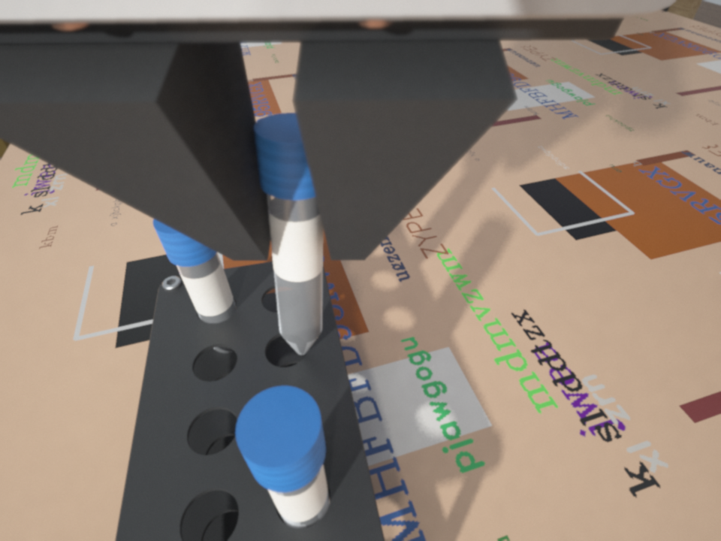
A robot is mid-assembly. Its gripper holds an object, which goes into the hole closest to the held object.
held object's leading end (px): [301, 350]
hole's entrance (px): [286, 348]
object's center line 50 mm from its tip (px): [296, 226]
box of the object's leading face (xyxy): [296, 346, 306, 354]
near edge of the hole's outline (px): [289, 366]
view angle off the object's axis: 37.8°
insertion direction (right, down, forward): [0.01, 0.71, 0.71]
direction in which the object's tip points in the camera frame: [-0.07, 0.75, 0.66]
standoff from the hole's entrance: 1.7 mm
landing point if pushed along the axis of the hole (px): [302, 353]
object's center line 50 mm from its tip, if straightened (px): [279, 233]
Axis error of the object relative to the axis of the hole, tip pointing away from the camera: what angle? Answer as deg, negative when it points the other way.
-2.3
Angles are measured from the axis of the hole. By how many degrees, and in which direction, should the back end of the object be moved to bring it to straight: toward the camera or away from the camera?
2.3°, toward the camera
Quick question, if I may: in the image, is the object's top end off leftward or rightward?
It is off 5.2° rightward.
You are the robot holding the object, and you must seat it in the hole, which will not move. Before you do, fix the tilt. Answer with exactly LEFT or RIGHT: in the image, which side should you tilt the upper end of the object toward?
LEFT
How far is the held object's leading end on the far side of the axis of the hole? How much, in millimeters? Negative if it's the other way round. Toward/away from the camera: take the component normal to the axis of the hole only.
-3.5
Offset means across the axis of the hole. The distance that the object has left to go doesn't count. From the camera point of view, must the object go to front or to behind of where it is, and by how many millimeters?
To behind, 3.5 mm
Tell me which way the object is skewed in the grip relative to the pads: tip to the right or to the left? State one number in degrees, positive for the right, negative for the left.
-4.3
